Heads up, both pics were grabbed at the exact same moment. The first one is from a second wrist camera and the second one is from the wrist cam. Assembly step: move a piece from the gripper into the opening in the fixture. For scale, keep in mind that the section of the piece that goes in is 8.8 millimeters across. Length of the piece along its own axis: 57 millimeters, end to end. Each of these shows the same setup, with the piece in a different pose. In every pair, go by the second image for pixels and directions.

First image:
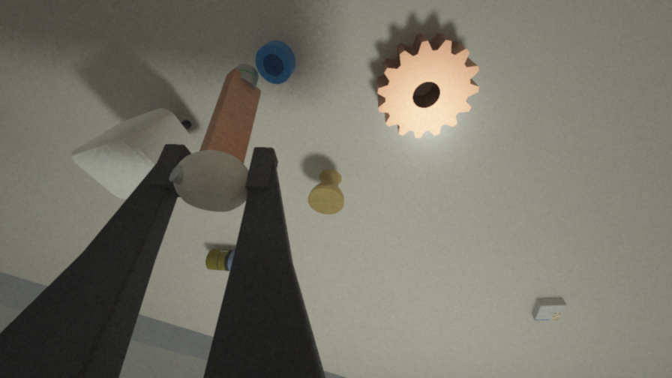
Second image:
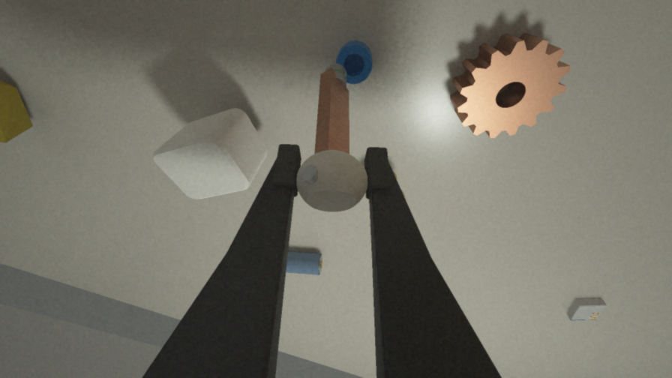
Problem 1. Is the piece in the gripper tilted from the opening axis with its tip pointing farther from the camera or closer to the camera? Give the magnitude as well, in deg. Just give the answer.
18.2° closer
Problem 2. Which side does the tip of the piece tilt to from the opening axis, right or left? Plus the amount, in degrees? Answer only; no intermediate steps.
9.2° left
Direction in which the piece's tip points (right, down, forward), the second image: [0.02, -0.88, 0.48]

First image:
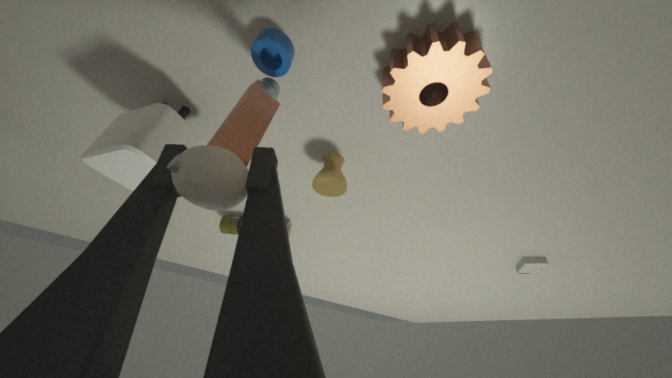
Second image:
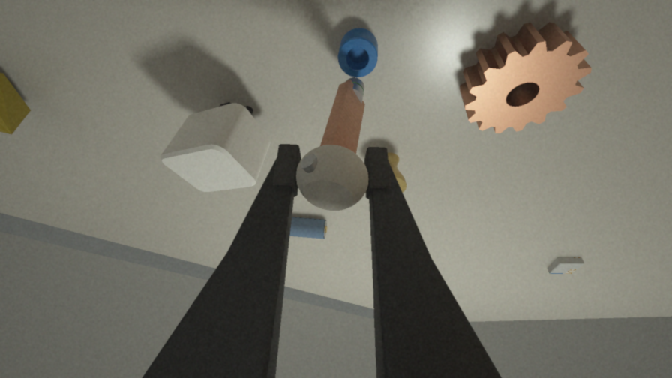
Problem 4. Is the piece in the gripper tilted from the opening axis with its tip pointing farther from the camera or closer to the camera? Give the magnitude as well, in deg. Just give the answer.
2.2° farther
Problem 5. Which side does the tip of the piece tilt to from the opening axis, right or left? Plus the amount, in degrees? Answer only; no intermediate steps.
3.8° right
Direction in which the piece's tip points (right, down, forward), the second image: [0.17, -0.79, 0.59]
